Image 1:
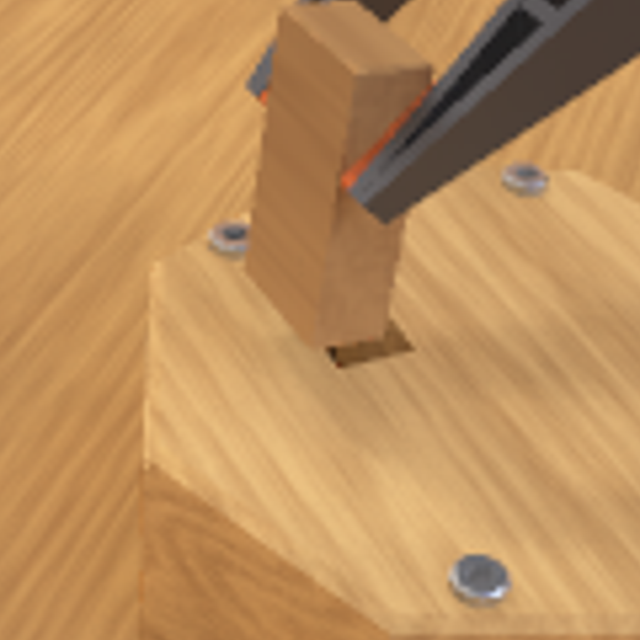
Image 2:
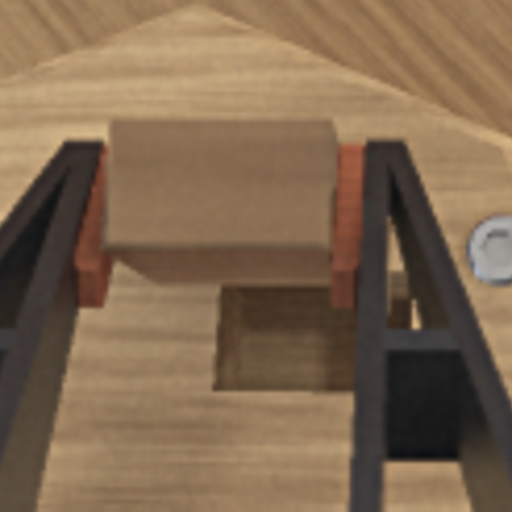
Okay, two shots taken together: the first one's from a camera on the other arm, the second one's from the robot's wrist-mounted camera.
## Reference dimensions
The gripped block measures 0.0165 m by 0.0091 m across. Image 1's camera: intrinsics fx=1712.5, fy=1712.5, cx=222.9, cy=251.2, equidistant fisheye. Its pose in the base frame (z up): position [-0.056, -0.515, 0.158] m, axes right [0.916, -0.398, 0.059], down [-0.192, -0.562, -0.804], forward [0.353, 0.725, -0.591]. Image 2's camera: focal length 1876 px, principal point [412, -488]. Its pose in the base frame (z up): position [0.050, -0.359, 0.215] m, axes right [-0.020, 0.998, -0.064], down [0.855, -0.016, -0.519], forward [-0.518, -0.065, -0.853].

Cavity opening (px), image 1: [343, 314]
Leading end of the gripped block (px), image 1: [311, 306]
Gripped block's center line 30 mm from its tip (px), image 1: [351, 60]
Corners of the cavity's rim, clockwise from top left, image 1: [273, 279], [348, 263], [416, 350], [338, 369]
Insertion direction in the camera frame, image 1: [-0.06, 0.80, 0.59]
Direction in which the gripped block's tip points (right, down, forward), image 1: [-0.11, 0.85, 0.51]
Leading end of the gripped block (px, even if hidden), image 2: [252, 229]
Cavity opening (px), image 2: [314, 330]
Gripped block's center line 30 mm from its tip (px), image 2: [222, 188]
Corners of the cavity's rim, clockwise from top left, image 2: [221, 269], [412, 271], [410, 393], [212, 390]
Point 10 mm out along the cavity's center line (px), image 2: [301, 313]
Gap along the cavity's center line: 6.9 mm
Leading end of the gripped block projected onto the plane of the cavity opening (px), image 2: [263, 243]
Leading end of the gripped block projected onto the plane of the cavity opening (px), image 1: [306, 353]
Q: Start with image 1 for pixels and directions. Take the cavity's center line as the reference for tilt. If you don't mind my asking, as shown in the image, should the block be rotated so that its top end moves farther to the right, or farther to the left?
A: Its top end should move 2° farther to the left.
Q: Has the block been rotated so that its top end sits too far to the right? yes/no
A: yes
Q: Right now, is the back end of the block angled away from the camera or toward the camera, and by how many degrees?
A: Away from the camera, 6 degrees
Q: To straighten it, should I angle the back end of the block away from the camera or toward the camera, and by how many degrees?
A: Toward the camera, 6 degrees
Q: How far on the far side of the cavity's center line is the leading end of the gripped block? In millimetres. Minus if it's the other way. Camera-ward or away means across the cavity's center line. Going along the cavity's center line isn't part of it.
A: -8.1
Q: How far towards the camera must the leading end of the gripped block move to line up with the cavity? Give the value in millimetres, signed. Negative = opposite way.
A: -8.1
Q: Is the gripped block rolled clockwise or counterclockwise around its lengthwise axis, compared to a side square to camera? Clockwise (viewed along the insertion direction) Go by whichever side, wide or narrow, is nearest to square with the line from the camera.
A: Counterclockwise
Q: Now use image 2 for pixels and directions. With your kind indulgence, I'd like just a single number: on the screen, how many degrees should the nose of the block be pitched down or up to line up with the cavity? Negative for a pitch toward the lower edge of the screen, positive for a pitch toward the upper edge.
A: -5°
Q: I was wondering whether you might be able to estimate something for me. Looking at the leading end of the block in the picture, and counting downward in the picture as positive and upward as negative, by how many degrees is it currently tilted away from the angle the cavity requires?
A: -5°
